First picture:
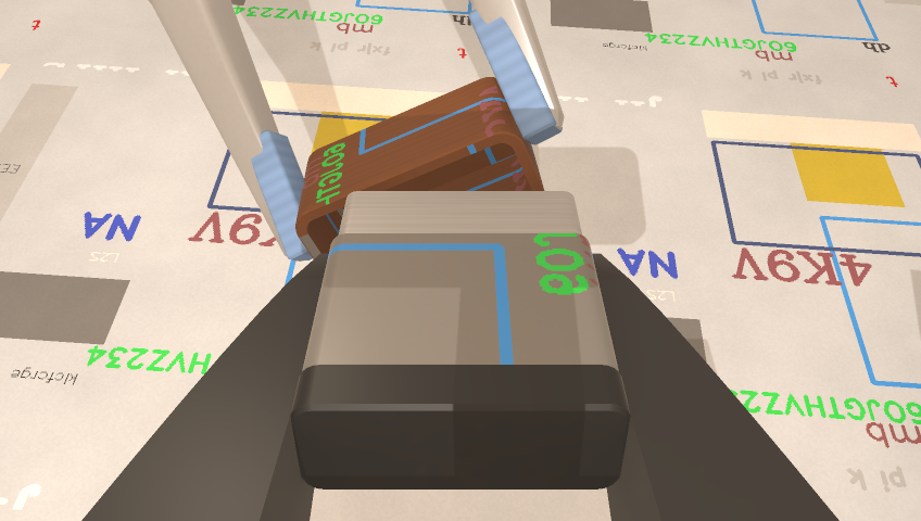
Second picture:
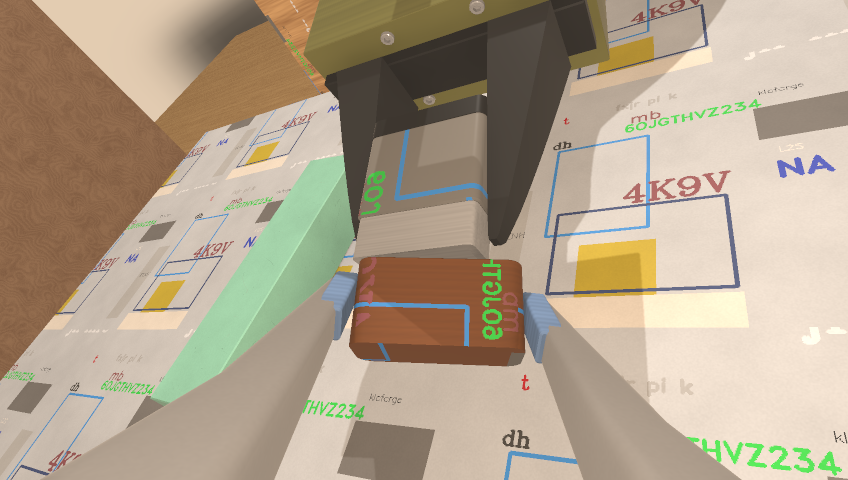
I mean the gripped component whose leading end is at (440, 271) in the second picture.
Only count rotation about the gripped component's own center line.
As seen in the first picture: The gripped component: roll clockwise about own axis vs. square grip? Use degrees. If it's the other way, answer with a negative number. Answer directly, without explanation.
7
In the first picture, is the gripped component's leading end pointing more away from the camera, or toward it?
Toward
